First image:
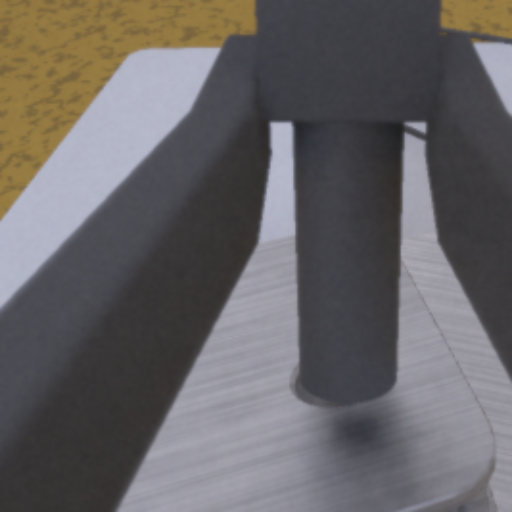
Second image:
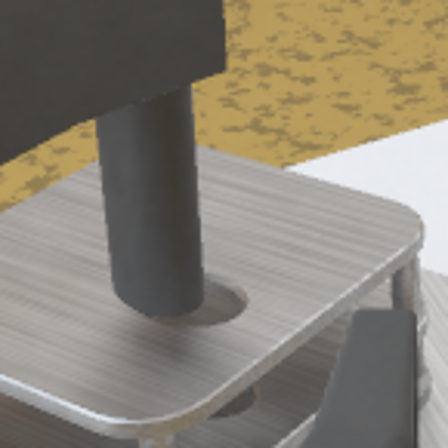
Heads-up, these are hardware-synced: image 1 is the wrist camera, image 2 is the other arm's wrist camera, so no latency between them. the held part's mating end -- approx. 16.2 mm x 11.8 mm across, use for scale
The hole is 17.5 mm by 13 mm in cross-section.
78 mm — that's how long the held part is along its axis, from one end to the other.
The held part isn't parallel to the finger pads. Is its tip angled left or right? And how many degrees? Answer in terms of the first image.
0.0°
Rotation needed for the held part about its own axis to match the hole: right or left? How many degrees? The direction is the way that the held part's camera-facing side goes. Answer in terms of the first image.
right, 16.0°
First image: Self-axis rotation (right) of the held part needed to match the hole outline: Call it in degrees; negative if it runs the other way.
16.0
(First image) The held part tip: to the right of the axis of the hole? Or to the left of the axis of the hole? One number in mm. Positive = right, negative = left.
0.8
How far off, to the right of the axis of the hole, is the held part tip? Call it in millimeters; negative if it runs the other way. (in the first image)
0.8
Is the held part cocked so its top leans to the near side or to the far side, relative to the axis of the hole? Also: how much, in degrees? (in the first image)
far side, 1.0°
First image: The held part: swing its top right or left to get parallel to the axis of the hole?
left
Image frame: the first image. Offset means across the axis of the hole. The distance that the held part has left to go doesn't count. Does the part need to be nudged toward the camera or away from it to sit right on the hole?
Away from it
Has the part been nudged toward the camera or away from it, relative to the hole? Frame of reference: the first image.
Toward it
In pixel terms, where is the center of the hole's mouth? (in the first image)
(343, 372)
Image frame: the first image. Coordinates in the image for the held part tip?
(348, 376)
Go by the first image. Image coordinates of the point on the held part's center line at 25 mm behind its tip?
(348, 253)
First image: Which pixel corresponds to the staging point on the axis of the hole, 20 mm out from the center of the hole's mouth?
(331, 283)
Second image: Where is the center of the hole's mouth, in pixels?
(189, 298)
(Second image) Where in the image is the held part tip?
(158, 287)
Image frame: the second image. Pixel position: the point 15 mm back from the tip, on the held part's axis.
(150, 199)
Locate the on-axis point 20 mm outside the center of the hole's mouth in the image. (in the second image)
(171, 179)
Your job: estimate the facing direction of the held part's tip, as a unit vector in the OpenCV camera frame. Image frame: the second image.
[-0.05, 0.80, 0.60]
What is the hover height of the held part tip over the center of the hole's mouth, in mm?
4.8 mm
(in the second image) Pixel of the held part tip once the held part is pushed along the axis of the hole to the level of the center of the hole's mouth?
(162, 315)
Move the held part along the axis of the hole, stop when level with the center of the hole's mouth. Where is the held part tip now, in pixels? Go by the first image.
(351, 396)
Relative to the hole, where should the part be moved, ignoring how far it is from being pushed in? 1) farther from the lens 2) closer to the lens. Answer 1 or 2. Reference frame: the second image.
1
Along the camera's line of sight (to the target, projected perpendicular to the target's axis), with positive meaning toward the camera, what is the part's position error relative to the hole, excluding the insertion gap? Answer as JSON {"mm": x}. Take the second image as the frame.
{"mm": 3.7}
